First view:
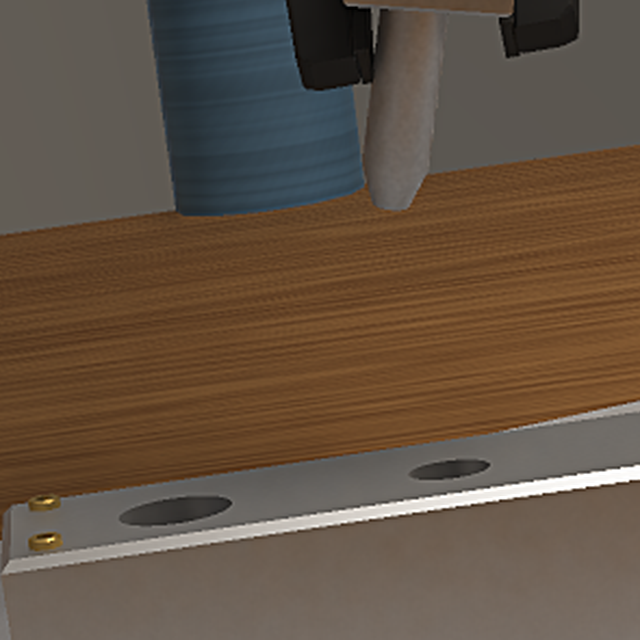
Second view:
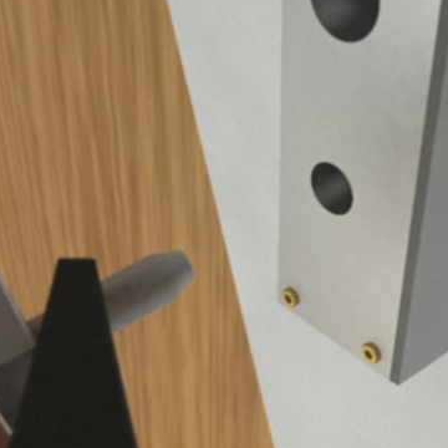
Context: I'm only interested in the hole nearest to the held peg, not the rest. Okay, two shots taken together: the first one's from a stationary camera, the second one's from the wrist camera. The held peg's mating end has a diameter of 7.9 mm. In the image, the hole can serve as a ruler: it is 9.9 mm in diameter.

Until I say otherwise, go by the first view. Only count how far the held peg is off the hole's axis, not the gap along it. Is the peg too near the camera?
No
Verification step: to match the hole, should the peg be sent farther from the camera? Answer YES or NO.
NO
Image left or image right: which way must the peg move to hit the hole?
Image right
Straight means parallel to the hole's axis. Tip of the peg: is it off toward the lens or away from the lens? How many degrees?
Away from the lens, 11°
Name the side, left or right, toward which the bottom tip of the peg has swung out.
left
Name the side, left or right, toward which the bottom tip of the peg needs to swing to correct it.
right
